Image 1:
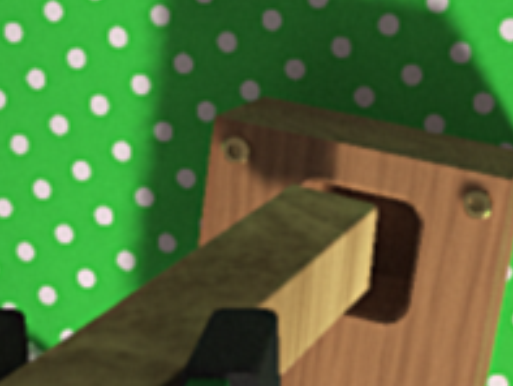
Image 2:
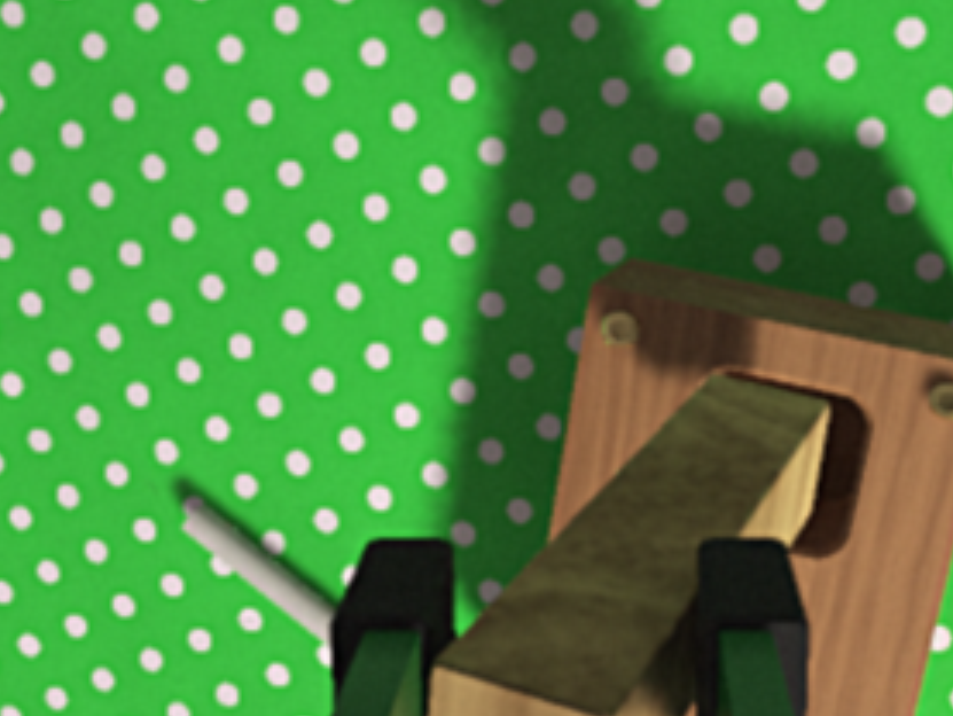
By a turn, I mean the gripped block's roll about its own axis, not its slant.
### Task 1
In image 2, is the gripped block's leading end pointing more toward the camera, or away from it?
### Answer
away

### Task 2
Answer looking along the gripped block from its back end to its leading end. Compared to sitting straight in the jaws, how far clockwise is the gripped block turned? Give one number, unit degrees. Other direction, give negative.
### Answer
7

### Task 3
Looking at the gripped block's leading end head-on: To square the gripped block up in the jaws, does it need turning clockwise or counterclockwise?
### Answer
clockwise

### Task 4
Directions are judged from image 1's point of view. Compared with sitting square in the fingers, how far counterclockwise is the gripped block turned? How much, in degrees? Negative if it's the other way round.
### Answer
-7

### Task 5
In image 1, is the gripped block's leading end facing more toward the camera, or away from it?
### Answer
away
